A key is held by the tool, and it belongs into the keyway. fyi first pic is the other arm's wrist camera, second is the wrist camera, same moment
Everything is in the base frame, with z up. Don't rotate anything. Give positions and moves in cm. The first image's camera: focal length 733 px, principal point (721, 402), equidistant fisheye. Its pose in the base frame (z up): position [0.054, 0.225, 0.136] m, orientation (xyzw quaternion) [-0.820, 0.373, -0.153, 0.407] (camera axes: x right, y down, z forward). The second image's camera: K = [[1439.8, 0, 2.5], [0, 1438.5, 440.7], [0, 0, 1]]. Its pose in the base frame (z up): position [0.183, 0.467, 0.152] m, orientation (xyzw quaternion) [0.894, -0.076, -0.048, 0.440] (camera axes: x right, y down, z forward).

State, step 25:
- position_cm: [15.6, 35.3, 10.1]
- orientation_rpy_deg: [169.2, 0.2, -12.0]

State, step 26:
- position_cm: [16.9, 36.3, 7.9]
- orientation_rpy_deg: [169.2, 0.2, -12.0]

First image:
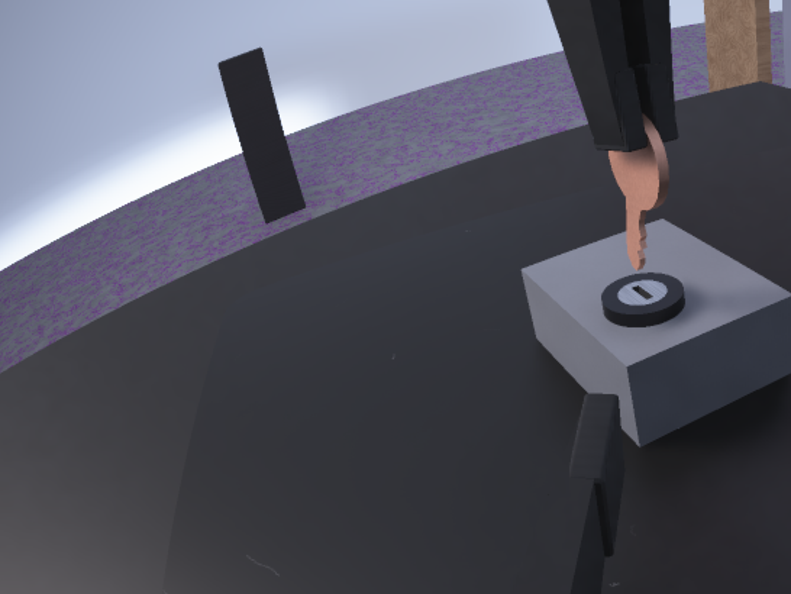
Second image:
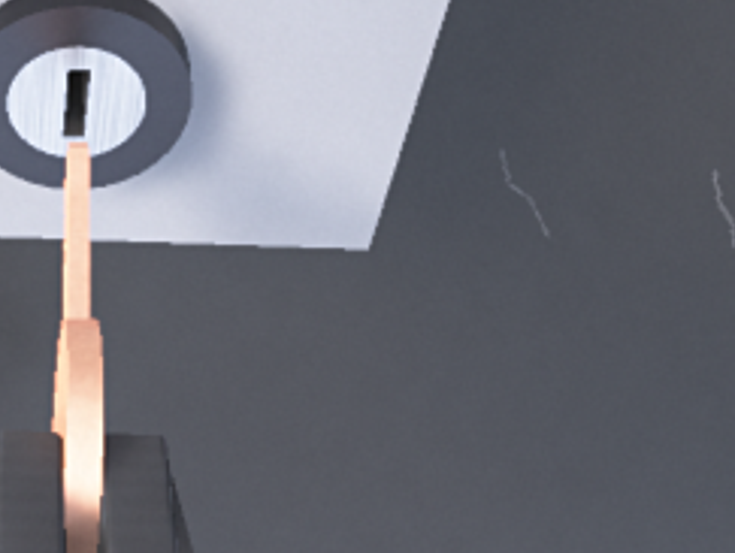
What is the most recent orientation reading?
[169.2, 0.2, -12.0]
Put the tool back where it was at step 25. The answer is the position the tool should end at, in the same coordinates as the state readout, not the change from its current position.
[15.6, 35.3, 10.1]
